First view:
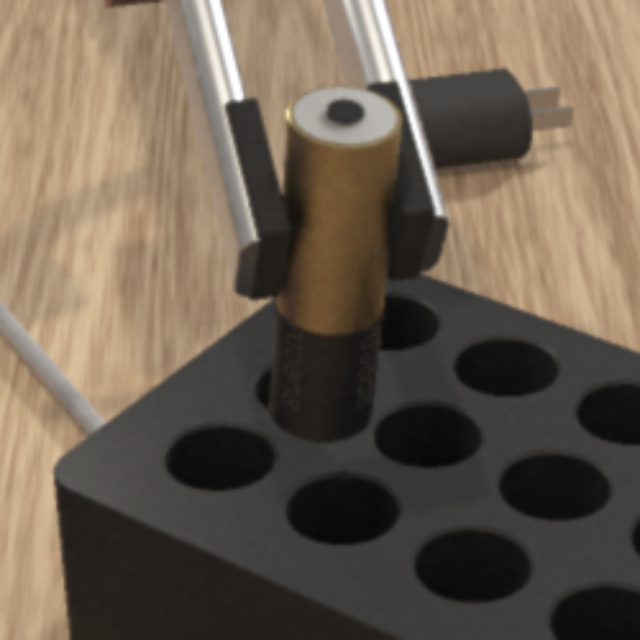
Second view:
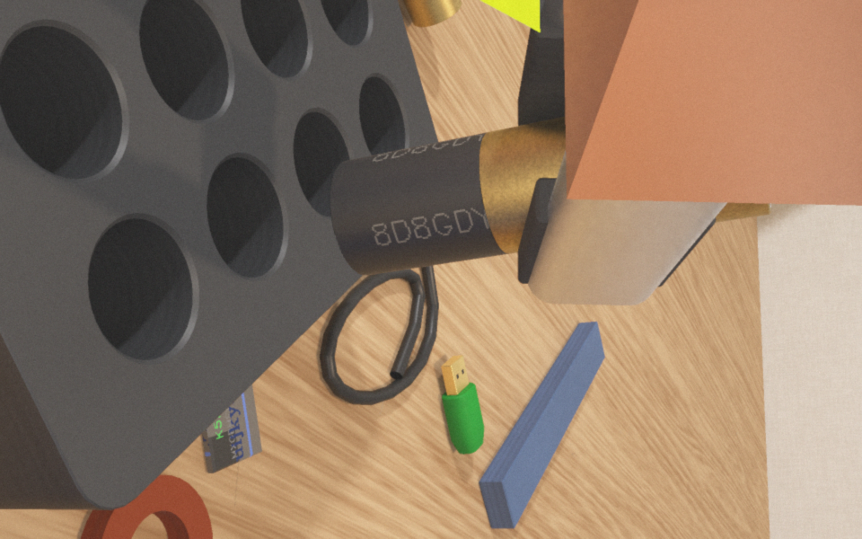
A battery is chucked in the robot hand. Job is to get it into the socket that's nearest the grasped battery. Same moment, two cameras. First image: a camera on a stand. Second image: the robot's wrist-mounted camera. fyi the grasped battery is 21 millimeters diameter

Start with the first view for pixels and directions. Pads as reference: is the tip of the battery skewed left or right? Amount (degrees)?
Left, 3 degrees
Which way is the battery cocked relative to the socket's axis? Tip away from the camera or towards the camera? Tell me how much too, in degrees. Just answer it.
Away, 4 degrees
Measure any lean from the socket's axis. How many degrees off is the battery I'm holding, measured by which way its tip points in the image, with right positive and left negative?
-4°
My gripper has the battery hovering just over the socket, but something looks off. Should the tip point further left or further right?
Further right.
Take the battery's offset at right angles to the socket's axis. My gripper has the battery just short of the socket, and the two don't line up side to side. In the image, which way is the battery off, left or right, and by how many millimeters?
Left, 4.2 mm
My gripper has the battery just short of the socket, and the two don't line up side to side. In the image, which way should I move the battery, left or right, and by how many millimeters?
Right, 4.2 mm
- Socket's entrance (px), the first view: [342, 507]
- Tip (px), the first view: [320, 410]
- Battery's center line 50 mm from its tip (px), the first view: [337, 205]
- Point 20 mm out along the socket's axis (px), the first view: [341, 429]
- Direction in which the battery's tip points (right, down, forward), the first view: [-0.06, 0.76, 0.65]
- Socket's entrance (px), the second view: [250, 216]
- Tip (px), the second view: [356, 218]
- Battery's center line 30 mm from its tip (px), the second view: [514, 190]
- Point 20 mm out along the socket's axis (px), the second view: [336, 202]
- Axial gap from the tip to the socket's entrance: 25.0 mm
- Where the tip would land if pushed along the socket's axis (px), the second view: [245, 235]
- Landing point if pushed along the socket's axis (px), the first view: [322, 508]
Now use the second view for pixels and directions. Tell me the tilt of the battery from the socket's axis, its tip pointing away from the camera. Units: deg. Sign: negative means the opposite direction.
-6
